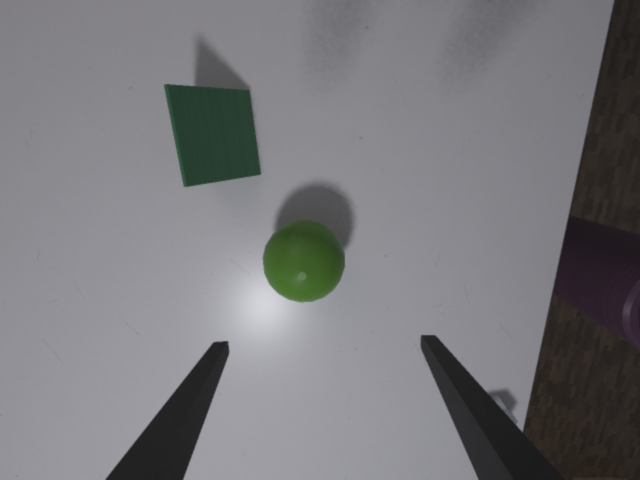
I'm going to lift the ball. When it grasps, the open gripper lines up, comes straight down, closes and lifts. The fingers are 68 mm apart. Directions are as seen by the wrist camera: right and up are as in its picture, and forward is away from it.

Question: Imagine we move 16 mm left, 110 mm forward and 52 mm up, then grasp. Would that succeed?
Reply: No

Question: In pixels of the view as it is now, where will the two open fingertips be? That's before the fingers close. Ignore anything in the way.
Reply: [248, 218] and [348, 215]

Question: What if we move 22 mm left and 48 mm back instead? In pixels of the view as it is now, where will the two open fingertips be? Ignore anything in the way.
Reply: [69, 415] and [384, 405]

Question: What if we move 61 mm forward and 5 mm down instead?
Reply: [259, 320] and [386, 316]
